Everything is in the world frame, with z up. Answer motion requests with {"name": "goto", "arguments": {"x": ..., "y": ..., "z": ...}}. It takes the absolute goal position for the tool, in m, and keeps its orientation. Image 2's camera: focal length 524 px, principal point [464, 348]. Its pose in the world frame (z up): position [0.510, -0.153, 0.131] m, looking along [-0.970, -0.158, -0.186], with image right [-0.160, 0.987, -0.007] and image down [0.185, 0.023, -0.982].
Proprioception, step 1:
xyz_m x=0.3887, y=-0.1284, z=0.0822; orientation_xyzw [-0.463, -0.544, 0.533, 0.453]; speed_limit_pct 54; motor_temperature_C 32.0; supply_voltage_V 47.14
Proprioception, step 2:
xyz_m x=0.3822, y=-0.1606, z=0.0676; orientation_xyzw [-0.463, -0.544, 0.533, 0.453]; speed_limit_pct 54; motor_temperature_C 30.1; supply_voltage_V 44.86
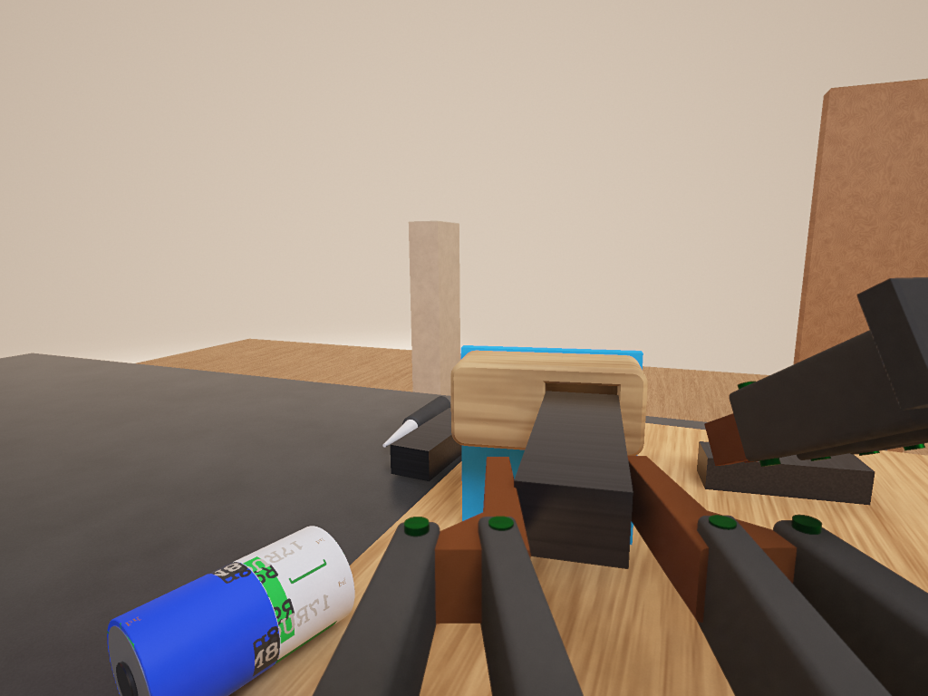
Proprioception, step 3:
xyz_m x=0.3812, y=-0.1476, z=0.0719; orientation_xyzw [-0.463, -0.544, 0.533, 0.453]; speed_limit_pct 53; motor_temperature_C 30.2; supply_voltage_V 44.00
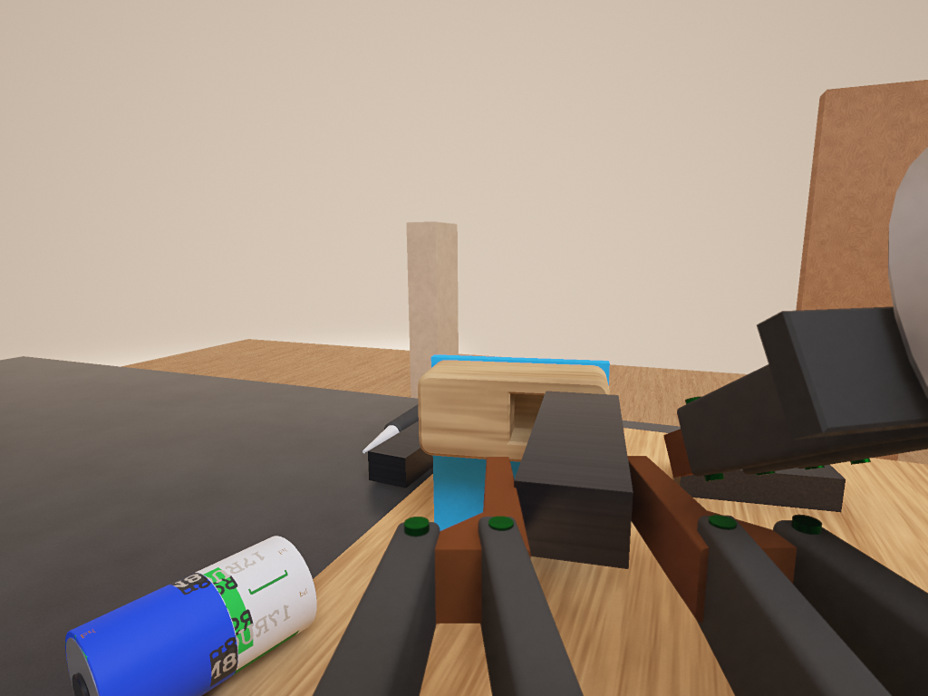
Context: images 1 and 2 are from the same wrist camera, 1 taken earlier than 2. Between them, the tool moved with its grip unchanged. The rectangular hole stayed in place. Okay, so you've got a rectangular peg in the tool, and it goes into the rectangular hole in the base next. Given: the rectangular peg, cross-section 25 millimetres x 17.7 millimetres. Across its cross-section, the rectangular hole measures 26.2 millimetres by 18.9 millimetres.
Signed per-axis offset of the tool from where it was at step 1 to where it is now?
x=-0.0075, y=-0.0192, z=-0.0103

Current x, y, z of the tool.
x=0.3812, y=-0.1476, z=0.0719

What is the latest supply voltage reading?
44.00 V
